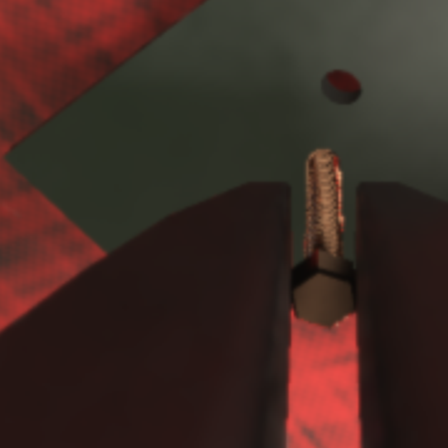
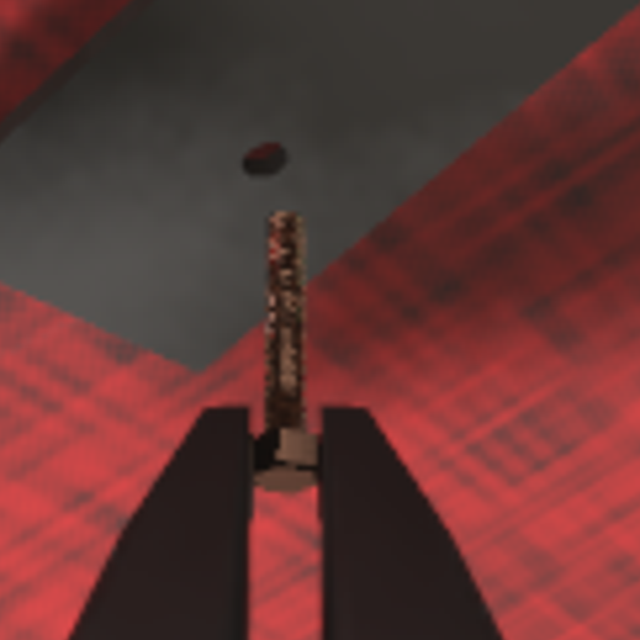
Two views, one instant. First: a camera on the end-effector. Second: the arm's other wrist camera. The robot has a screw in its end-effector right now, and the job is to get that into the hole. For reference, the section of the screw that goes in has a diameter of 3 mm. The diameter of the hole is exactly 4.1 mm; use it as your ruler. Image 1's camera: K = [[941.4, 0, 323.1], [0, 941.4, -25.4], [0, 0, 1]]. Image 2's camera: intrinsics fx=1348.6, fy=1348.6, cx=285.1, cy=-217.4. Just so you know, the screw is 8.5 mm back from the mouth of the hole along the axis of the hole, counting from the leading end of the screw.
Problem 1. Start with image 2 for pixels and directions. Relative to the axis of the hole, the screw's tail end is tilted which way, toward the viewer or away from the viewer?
Away
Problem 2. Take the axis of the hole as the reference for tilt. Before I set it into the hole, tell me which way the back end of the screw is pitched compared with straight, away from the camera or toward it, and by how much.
Away from the camera by 8°
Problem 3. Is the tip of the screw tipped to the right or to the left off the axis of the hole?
Right
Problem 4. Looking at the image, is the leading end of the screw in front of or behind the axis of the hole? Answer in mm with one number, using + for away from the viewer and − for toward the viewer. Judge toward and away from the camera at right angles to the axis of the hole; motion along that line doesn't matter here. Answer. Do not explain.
-2.4
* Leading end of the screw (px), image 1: (323, 162)
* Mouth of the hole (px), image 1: (341, 87)
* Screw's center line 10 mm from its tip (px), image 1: (323, 225)
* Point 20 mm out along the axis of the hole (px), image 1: (284, 231)
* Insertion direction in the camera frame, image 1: [0.24, -0.47, 0.85]
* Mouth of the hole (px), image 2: (265, 160)
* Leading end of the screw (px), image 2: (285, 219)
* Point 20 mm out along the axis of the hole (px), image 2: (328, 363)
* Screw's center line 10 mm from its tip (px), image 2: (285, 343)
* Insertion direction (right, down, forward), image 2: [-0.24, -0.50, 0.83]
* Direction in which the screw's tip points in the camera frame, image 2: [0.00, -0.66, 0.75]
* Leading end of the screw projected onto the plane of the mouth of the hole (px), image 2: (260, 141)
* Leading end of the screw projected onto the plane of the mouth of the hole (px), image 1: (344, 107)
